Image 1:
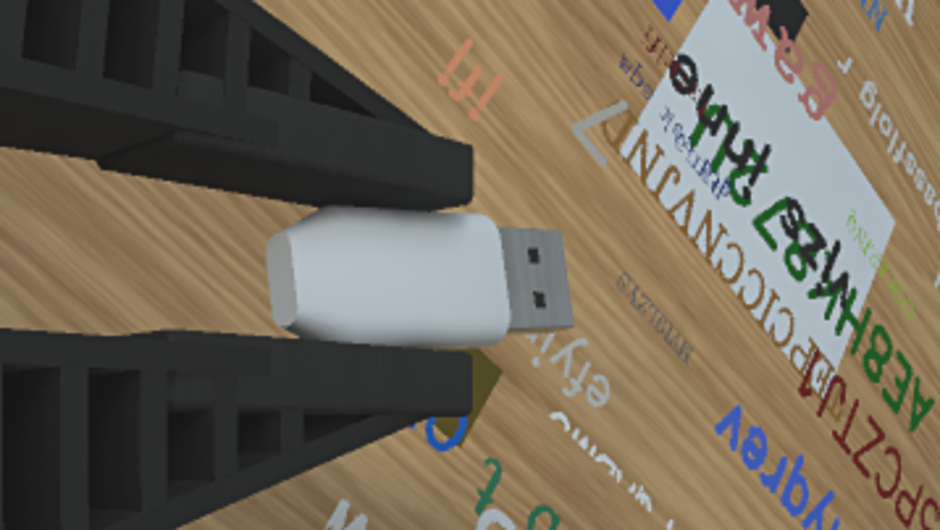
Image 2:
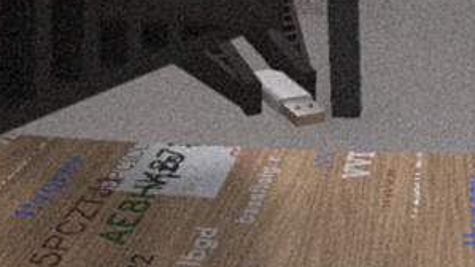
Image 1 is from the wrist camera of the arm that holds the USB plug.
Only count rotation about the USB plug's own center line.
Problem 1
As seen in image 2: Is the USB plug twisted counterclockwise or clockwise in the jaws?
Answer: Clockwise

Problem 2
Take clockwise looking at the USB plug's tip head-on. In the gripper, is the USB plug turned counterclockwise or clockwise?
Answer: Clockwise

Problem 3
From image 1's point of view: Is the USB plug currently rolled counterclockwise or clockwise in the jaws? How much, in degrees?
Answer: Counterclockwise, 6°

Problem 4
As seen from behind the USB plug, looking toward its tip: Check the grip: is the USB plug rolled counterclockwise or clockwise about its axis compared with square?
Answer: Counterclockwise
